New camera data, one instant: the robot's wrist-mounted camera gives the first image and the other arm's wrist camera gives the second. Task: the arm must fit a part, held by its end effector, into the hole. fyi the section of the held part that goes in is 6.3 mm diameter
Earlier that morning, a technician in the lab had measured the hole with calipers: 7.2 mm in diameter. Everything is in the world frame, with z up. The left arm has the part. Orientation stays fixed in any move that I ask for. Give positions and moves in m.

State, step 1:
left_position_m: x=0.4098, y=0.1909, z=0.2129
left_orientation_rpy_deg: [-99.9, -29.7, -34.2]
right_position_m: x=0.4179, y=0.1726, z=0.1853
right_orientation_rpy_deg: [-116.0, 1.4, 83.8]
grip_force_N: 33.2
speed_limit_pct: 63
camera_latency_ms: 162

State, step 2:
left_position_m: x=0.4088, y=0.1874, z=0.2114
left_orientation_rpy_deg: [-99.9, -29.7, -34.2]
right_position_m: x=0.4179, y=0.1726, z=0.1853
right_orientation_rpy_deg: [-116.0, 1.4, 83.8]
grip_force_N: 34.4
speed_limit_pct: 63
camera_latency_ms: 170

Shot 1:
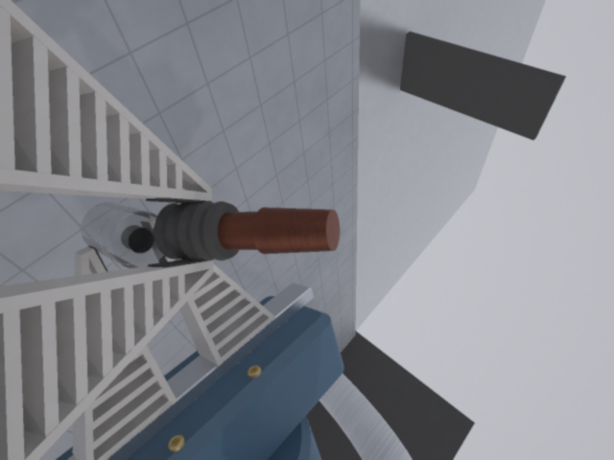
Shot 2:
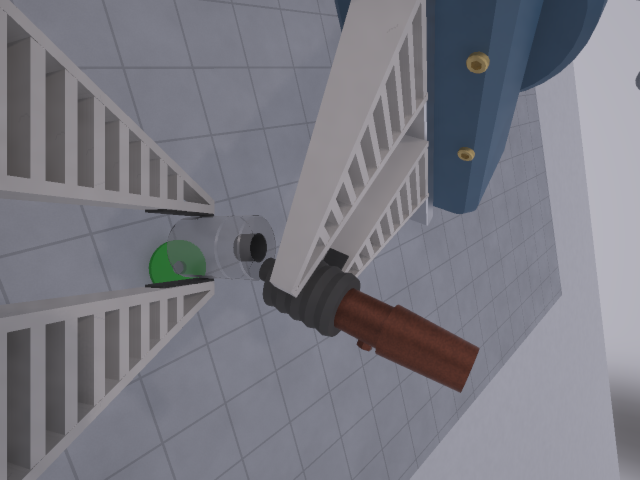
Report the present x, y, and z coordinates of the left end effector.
x=0.4088, y=0.1874, z=0.2114
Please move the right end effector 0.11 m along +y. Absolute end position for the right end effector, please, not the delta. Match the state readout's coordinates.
x=0.4179, y=0.2826, z=0.1853
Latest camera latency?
170 ms
